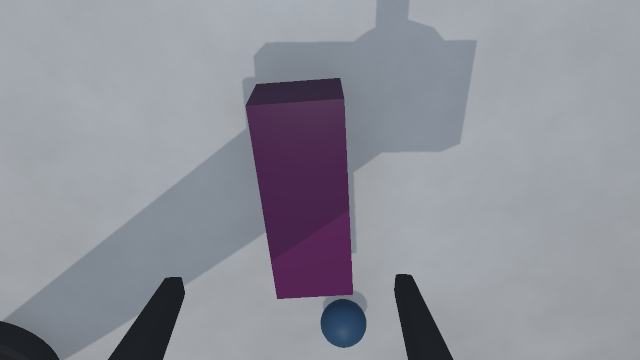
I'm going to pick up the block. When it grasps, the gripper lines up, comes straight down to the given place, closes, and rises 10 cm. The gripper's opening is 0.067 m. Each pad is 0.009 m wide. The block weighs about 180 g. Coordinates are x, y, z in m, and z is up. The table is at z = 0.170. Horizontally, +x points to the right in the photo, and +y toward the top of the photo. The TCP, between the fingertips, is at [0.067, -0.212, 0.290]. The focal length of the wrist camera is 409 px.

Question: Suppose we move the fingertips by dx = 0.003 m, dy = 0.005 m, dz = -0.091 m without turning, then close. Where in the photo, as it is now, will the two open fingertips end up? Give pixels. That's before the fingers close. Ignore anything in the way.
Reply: [239, 151] and [372, 150]

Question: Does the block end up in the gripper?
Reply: Yes

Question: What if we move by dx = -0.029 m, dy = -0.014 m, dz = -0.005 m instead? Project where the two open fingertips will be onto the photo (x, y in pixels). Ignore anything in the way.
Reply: [110, 306] and [305, 304]

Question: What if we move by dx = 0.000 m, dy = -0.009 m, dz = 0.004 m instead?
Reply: [184, 316] and [394, 314]

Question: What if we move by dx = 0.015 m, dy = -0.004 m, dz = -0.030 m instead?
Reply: [247, 239] and [420, 237]

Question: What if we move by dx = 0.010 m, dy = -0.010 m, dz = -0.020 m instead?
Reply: [228, 268] and [409, 266]

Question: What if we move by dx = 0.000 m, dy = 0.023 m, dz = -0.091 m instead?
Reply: [229, 118] and [367, 116]

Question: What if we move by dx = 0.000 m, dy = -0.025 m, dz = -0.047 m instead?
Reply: [222, 254] and [372, 252]

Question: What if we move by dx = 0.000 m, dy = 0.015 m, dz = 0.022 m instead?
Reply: [149, 300] and [414, 296]

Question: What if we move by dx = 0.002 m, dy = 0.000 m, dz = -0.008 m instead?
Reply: [196, 269] and [397, 266]
